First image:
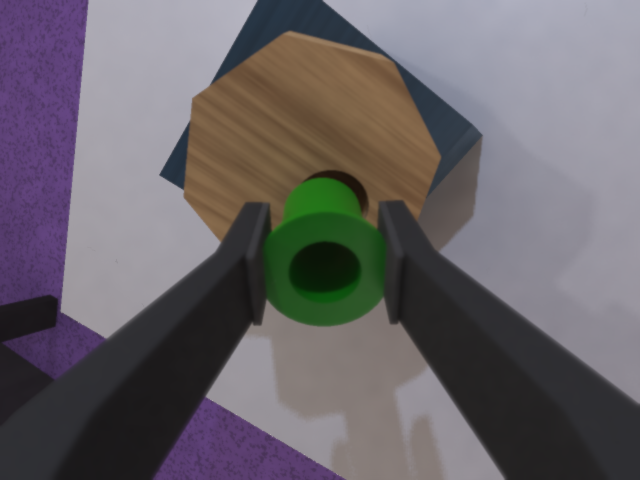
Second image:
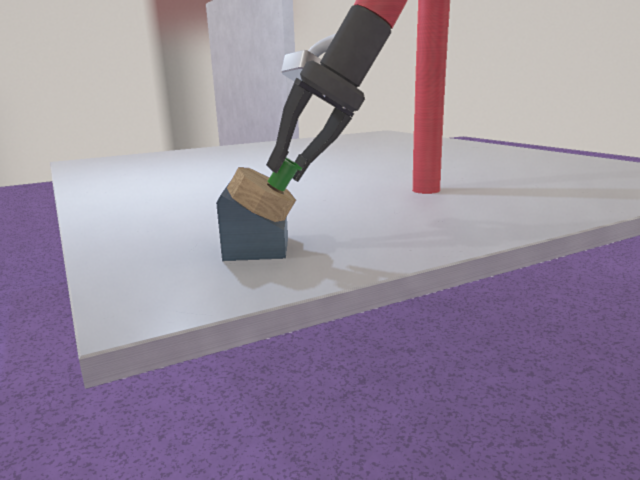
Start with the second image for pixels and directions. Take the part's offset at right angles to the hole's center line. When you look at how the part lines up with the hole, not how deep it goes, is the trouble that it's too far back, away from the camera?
No
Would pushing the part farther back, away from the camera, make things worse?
No
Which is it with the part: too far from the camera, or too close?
Too close to the camera, 2.6 mm.
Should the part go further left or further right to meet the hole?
right
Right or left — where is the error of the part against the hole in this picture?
Left
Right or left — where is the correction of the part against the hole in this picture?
Right
